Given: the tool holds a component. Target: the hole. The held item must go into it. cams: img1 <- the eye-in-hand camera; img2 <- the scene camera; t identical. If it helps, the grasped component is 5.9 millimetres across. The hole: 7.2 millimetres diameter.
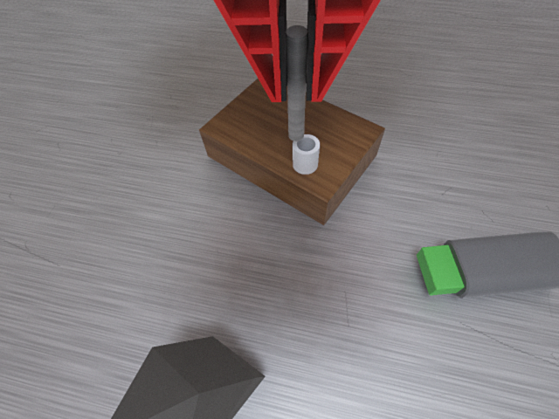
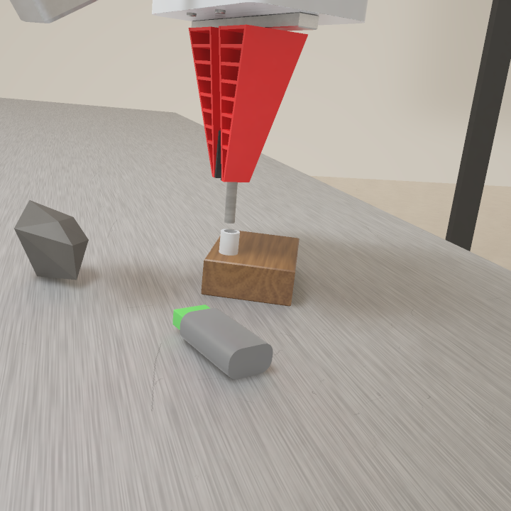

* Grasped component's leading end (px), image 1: (296, 135)
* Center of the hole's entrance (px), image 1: (306, 144)
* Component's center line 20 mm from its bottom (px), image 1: (296, 92)
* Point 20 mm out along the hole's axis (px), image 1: (308, 103)
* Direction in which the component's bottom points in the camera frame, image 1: [0.04, 0.50, 0.86]
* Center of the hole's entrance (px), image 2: (230, 231)
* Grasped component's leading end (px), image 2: (229, 222)
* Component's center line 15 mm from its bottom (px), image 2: (231, 195)
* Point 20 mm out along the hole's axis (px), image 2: (233, 195)
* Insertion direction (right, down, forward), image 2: [-0.10, 0.96, 0.27]
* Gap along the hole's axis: 4 mm
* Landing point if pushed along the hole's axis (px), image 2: (228, 229)
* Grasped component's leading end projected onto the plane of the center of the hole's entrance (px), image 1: (296, 142)

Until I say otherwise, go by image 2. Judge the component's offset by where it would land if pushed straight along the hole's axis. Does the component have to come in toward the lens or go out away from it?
in

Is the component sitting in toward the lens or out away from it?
out

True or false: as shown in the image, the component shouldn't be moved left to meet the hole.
True

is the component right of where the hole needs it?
no
